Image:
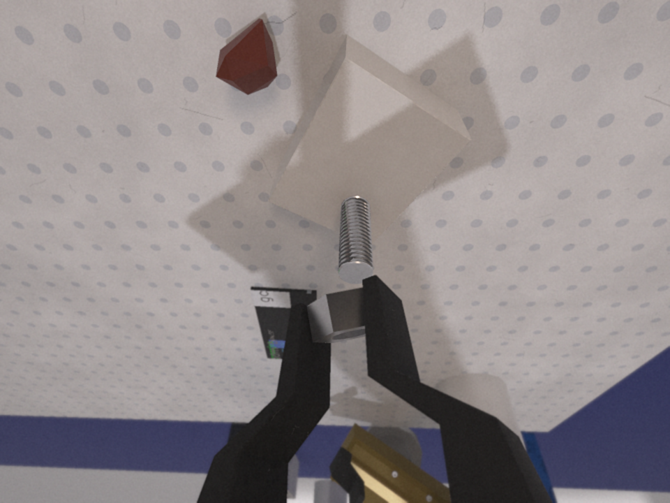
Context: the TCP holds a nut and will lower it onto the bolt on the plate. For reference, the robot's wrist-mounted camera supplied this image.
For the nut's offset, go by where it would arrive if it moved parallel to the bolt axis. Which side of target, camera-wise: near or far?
Near.
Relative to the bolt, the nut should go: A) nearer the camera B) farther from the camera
B
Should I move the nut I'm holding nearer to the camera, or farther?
I should move it farther.
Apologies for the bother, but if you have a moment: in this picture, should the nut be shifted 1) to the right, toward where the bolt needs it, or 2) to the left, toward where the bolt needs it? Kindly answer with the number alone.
1
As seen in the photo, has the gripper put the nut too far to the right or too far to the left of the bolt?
It has put it too far to the left.
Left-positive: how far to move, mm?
-3.2 mm
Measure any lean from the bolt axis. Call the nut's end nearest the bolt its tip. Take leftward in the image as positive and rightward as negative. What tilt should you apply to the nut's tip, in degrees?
-12.9°
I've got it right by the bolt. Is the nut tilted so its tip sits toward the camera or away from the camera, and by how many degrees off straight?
Tip toward the camera, 21.0°
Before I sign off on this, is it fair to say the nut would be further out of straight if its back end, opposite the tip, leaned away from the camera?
Yes
